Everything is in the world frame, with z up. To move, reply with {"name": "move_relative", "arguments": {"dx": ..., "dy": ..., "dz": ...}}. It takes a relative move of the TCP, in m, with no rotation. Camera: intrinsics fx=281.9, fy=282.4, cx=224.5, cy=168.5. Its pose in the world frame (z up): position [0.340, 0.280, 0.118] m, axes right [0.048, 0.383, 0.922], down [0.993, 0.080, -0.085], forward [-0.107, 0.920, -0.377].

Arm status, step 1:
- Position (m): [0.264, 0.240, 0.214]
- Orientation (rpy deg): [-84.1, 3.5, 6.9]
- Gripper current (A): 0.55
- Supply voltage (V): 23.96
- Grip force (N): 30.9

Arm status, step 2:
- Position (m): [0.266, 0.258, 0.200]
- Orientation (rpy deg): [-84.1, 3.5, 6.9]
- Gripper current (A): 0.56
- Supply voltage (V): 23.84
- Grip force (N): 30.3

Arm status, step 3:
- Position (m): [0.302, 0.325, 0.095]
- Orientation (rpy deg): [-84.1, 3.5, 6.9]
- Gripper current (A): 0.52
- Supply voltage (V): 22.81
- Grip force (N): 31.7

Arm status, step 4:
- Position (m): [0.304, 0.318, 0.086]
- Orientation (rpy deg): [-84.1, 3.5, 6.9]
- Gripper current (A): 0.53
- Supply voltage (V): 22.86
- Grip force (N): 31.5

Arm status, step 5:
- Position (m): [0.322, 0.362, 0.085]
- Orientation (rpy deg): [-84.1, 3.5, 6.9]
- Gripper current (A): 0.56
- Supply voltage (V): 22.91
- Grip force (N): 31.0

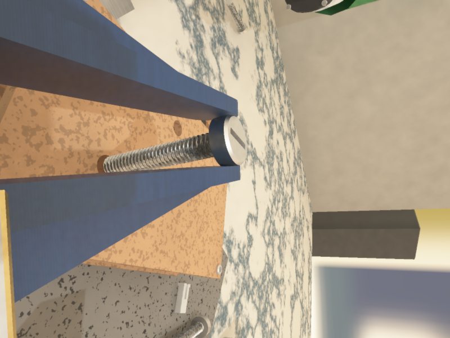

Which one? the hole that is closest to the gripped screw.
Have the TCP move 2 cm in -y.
{"name": "move_relative", "arguments": {"dx": 0.000, "dy": -0.020, "dz": 0.000}}

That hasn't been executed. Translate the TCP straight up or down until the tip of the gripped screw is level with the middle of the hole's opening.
{"name": "move_relative", "arguments": {"dx": 0.000, "dy": 0.000, "dz": -0.002}}

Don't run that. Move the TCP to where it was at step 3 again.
{"name": "move_relative", "arguments": {"dx": -0.020, "dy": -0.037, "dz": 0.010}}
